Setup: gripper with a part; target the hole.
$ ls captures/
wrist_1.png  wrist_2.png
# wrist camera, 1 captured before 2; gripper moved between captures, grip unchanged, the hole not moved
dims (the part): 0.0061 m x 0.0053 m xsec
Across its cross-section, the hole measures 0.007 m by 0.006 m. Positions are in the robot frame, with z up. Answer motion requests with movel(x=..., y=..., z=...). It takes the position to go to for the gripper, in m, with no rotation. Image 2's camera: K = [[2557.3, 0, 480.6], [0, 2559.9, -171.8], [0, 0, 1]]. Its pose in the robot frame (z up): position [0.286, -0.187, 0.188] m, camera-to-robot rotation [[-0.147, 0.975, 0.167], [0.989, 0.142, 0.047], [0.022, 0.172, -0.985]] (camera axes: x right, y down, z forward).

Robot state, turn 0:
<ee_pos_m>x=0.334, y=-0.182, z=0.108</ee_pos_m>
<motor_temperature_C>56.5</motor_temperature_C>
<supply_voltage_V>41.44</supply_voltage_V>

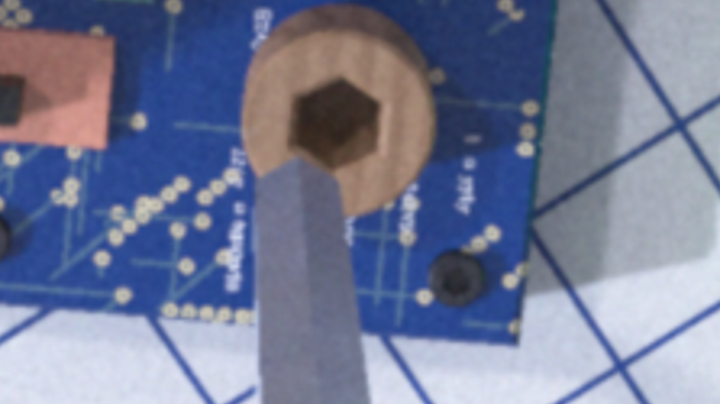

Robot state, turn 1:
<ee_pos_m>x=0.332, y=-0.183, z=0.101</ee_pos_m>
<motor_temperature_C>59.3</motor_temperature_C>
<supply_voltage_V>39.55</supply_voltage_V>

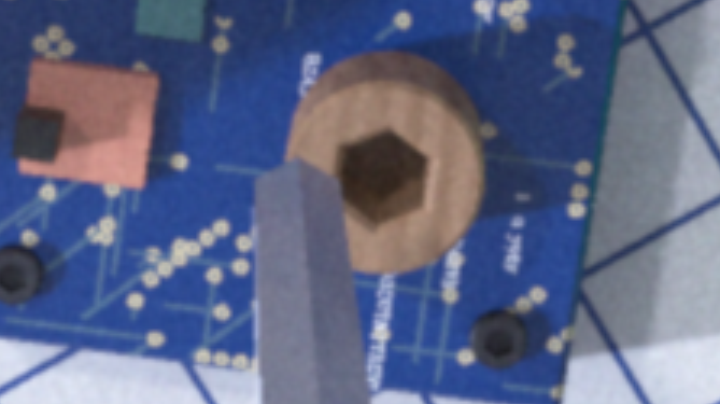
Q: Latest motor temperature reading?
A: 59.3 C

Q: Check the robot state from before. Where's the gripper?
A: x=0.332, y=-0.183, z=0.101

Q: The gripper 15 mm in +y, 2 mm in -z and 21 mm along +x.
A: movel(x=0.353, y=-0.168, z=0.099)
